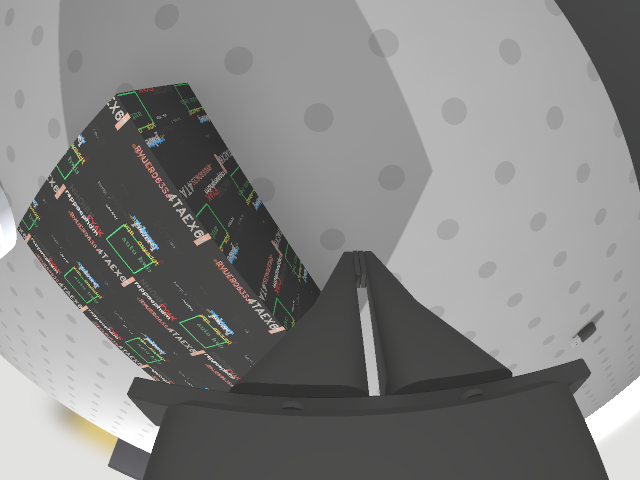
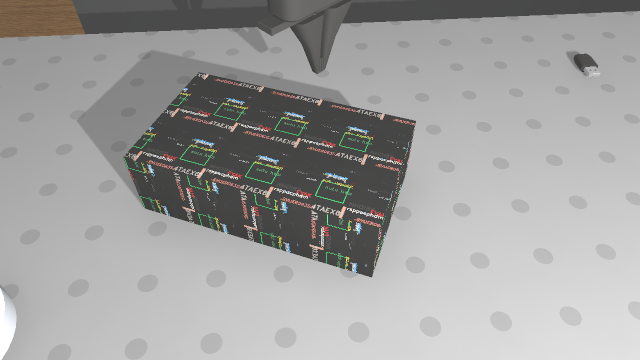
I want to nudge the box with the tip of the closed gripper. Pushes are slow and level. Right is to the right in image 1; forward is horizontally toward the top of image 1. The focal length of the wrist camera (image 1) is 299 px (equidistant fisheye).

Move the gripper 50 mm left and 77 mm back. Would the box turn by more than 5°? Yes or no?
Yes

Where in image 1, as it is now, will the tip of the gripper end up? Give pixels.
(255, 370)
